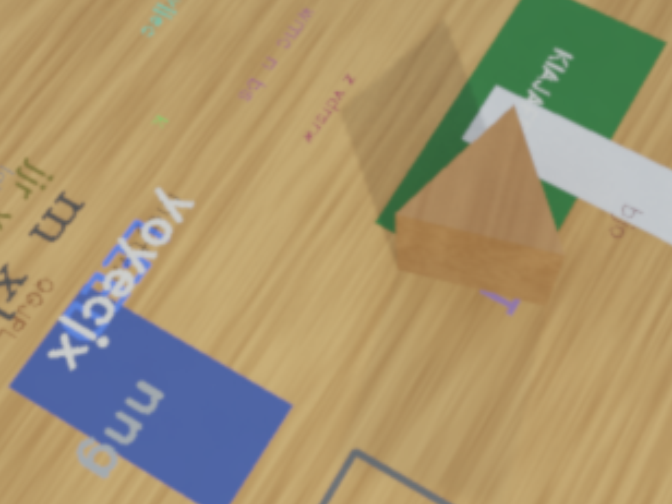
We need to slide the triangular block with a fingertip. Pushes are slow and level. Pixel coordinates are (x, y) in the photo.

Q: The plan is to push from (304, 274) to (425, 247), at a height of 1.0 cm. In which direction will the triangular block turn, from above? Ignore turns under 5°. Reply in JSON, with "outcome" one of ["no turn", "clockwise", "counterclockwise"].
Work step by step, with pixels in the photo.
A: In the photo, it goes mostly right.
The center of mass is at (486, 219). Projected to the push's height, it's at (484, 234).
The push's line passes through the center of mass.
Pushing right, through the center of mass, slides it with almost no turn.
Answer: {"outcome": "no turn"}
